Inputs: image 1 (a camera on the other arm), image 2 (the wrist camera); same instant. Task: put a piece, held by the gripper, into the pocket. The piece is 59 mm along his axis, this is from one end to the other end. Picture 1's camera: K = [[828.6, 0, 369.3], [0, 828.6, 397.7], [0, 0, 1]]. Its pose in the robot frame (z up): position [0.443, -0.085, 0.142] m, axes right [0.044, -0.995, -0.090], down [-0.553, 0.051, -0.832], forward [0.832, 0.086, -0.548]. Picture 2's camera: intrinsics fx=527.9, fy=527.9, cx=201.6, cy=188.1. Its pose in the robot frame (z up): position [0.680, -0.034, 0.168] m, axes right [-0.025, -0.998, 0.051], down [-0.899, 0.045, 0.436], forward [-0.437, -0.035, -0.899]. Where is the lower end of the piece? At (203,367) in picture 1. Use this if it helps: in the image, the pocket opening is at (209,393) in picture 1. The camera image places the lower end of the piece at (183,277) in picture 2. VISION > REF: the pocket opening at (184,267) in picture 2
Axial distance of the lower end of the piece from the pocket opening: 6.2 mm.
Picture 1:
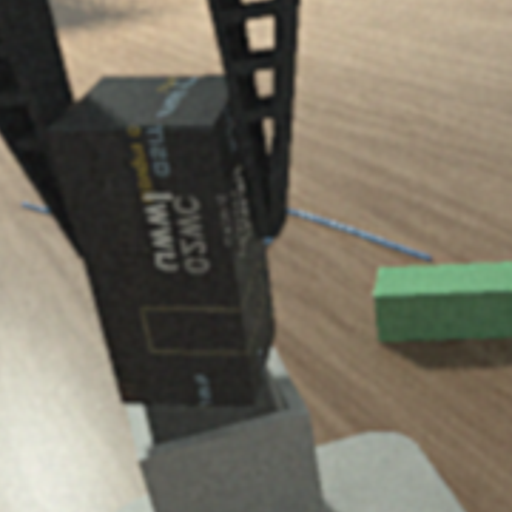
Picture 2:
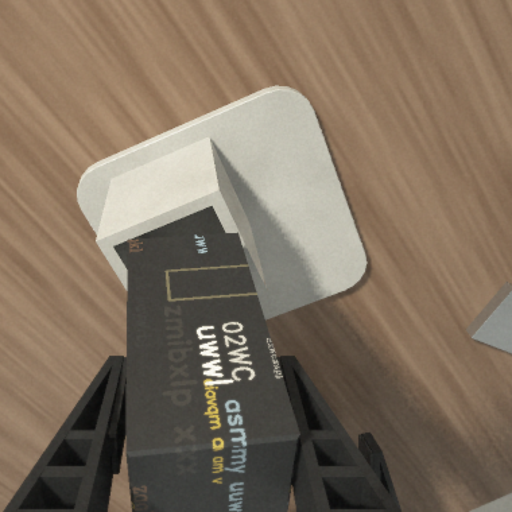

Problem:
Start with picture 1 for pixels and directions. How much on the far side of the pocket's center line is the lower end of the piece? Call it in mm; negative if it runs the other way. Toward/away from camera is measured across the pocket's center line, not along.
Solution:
1.0
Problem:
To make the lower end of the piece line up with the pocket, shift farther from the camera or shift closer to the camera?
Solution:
Closer
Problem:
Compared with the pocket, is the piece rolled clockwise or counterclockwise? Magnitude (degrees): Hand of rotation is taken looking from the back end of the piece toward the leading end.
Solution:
Clockwise, 24 degrees
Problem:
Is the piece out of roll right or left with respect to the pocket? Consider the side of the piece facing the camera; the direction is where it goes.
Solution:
Left
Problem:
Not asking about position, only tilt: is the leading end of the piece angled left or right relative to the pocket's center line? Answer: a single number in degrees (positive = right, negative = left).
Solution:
-2
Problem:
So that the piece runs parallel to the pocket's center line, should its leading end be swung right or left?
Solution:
Right
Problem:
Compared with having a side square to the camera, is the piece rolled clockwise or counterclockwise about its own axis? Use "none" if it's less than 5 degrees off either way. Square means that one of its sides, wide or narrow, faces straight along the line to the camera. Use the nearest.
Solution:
Clockwise
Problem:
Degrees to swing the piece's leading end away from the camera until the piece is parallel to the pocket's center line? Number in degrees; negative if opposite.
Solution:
-5
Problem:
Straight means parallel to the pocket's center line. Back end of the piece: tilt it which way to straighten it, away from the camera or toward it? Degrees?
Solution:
Away from the camera, 5°
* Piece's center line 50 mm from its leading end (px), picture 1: (162,146)
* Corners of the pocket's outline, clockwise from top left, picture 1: (136,378), (258,347), (290,409), (152,446)
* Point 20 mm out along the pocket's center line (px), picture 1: (191,313)
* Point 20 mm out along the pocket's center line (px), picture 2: (186,314)
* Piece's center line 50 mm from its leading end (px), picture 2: (207,450)
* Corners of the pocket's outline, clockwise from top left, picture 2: (112,246), (212,205), (252,287), (160,323)
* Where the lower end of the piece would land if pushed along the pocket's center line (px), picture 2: (183,264)
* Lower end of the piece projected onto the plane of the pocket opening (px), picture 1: (209,391)
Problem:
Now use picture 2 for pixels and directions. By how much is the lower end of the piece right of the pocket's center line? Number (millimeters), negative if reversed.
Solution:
-0.4
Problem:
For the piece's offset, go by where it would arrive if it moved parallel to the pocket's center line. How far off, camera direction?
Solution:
0.9 mm too close to the camera.
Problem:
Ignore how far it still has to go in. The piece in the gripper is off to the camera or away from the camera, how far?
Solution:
To the camera, 0.9 mm.
